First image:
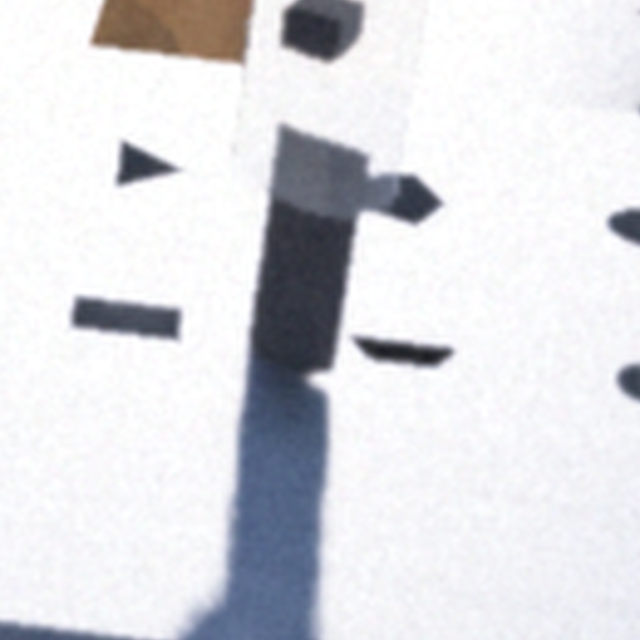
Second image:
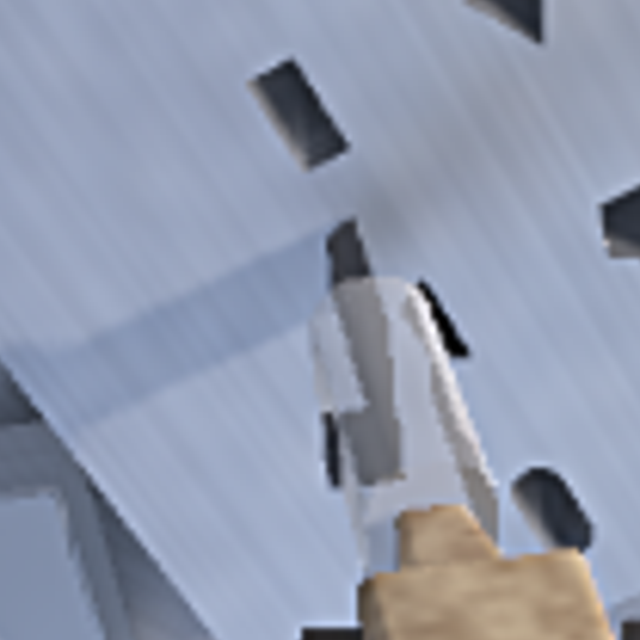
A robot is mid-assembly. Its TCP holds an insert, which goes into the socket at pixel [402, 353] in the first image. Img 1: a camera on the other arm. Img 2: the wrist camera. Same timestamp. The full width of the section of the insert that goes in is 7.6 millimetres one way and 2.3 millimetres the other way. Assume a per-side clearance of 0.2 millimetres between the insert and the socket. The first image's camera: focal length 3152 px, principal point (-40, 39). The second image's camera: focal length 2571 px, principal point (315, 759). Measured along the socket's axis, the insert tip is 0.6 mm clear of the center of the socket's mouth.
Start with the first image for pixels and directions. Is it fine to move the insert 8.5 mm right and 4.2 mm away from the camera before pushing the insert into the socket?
Not yet. Tilt the insert's back end 10° toward the camera, pivoting on its tip. Roll it 27° counterclockwise, as seen from its back end. Then make that move, and slide it straight in.
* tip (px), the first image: (284, 360)
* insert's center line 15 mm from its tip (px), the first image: (311, 187)
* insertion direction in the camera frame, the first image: [-0.07, 0.79, 0.61]
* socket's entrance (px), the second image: (432, 326)
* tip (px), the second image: (342, 261)
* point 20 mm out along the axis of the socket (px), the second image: (436, 470)
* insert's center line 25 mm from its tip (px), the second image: (390, 412)
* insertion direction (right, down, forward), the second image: [0.02, -0.66, 0.75]
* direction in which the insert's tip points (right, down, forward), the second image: [-0.13, -0.58, 0.80]
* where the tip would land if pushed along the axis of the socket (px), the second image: (342, 257)
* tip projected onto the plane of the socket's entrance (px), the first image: (283, 366)

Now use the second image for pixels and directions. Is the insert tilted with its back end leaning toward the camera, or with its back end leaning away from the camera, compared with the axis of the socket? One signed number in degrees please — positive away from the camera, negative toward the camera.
-5

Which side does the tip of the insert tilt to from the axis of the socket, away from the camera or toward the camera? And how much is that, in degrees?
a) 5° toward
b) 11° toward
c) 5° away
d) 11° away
c
